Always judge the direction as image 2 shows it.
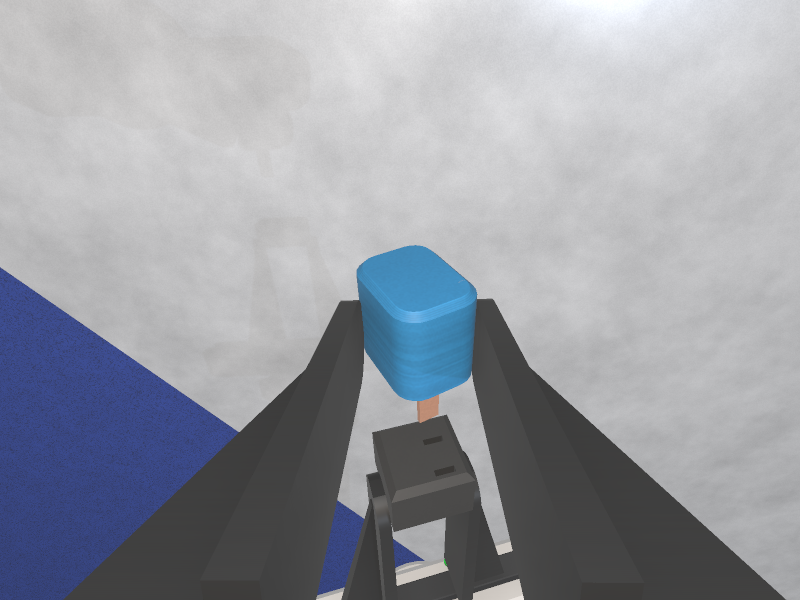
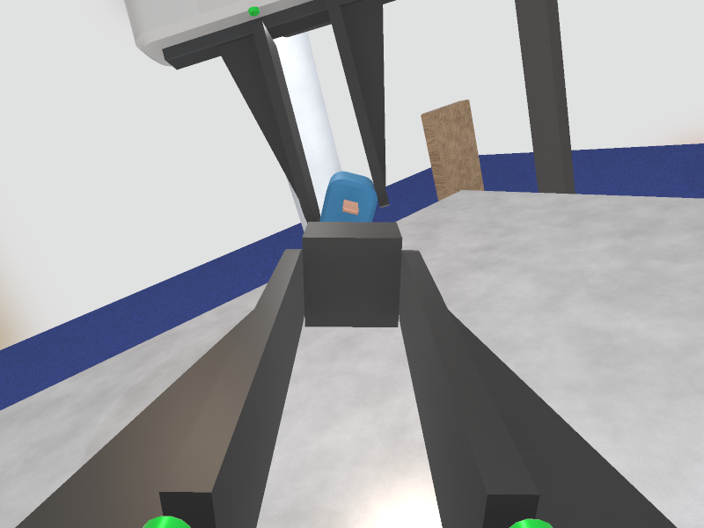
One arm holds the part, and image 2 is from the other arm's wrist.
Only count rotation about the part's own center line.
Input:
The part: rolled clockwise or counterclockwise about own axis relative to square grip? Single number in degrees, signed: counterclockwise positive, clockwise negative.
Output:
-29

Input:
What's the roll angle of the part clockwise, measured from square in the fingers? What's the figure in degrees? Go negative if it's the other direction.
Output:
29
